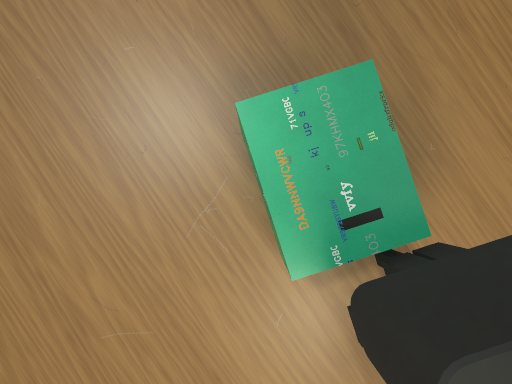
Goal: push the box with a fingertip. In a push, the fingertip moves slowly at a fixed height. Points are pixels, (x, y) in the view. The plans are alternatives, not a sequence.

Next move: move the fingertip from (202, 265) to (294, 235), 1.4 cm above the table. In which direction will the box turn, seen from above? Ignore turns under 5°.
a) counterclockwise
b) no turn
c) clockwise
a

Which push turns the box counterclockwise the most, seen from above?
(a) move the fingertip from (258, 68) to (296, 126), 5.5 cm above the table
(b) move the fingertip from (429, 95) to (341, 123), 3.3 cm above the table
(b)

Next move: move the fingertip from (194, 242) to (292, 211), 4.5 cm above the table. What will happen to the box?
It slides, and turns counterclockwise by about 5° (seen from above).

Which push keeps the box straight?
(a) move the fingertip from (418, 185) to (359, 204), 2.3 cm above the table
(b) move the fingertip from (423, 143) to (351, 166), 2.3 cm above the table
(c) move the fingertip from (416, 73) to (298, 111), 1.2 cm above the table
(b)

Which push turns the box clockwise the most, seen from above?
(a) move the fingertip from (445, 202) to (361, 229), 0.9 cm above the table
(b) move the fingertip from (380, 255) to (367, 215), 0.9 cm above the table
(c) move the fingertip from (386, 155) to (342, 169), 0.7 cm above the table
(a)
